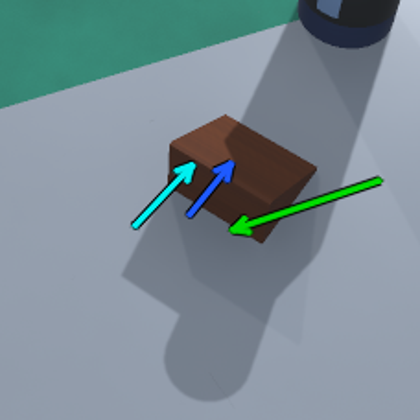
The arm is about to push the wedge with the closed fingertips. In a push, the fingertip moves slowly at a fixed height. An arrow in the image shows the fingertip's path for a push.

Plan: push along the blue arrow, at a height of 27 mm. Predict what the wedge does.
It slides along with almost no turn.
